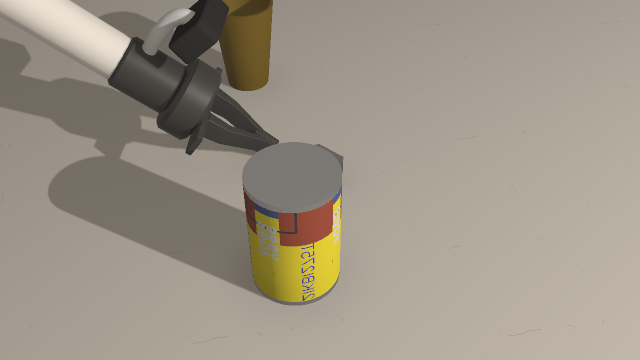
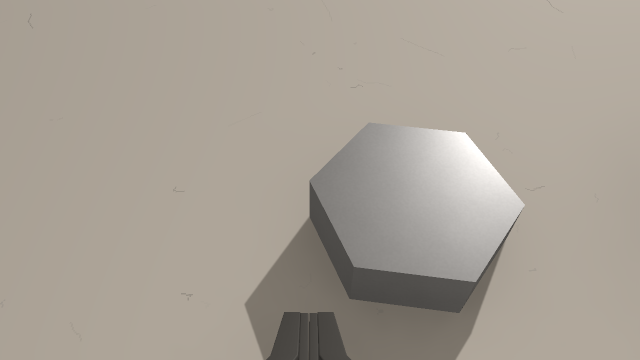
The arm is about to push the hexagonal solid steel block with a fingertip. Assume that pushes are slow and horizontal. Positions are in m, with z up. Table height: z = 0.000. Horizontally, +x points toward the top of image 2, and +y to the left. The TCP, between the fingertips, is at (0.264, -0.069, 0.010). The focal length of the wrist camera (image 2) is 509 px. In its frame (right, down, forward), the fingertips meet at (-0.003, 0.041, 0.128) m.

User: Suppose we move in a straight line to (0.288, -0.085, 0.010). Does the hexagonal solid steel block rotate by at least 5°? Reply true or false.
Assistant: false

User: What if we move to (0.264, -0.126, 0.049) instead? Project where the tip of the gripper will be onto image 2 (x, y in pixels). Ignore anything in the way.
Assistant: (601, 266)

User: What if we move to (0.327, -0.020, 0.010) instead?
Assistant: (161, 153)
